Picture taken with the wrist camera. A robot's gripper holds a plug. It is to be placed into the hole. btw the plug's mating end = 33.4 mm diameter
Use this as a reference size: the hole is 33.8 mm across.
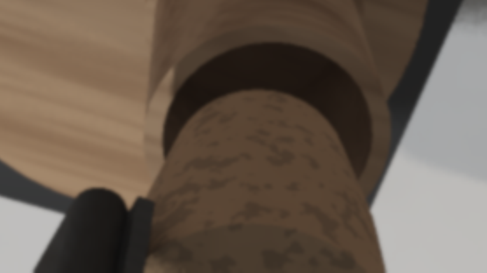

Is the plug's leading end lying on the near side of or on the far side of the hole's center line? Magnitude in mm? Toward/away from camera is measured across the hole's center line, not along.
1 mm to the far side

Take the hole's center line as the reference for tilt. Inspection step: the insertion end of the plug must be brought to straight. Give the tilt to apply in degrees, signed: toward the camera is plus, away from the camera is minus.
3°

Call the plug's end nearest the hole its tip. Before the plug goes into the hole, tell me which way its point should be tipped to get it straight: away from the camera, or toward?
Toward

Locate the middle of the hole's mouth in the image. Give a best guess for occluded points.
(268, 138)

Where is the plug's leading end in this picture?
(258, 172)

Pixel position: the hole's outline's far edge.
(277, 229)

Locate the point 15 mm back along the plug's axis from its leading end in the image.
(255, 229)

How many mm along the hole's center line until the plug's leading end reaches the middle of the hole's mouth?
8 mm

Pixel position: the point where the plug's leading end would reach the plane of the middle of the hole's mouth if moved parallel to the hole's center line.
(255, 143)
